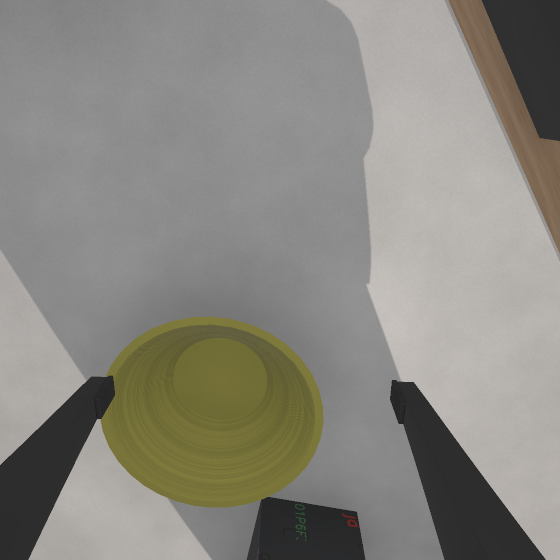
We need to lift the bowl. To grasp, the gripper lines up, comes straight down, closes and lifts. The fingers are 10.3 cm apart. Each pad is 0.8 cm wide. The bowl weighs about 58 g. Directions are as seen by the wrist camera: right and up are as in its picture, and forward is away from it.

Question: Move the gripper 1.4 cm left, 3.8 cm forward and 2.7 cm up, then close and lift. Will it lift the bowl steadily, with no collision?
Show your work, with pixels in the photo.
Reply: Open fingertips: (111, 308) and (340, 311)
Their height above the table: 1.0 cm
Way in: clear.
The fingers overlap it by 2.6 cm from their tips.
They meet a corner or a slope.
That's too steep for friction to hold.
Answer: No

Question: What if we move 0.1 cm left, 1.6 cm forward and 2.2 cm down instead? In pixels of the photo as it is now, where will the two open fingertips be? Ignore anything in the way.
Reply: (125, 431) and (379, 435)
